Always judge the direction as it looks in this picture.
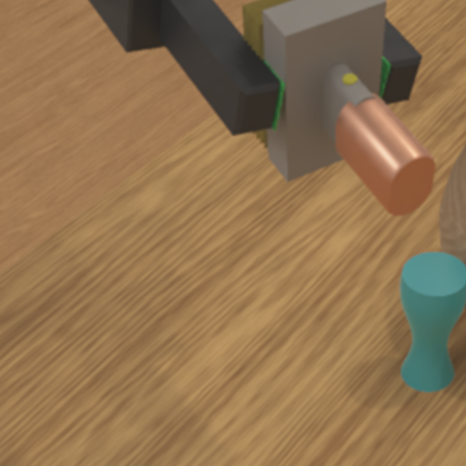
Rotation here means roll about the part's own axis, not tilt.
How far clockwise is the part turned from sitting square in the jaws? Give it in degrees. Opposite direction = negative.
-11
